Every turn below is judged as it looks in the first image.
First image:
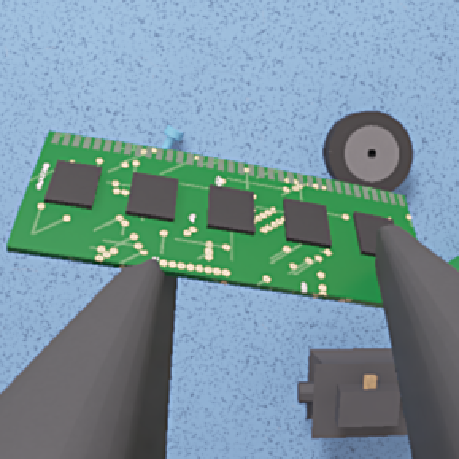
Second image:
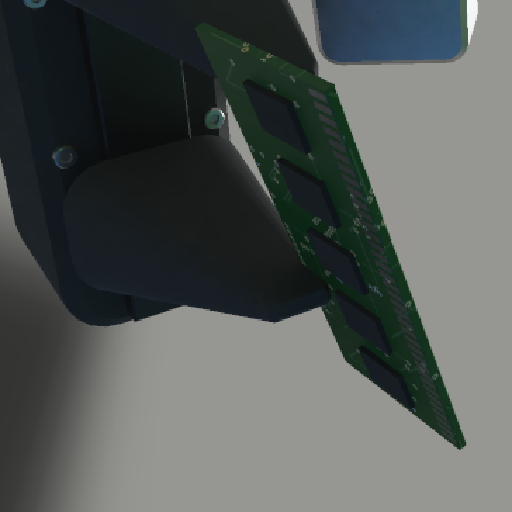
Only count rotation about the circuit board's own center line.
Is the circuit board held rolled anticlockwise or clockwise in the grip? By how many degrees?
18° clockwise
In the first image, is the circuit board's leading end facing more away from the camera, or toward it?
away
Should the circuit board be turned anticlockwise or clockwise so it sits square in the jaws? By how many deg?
18° anticlockwise
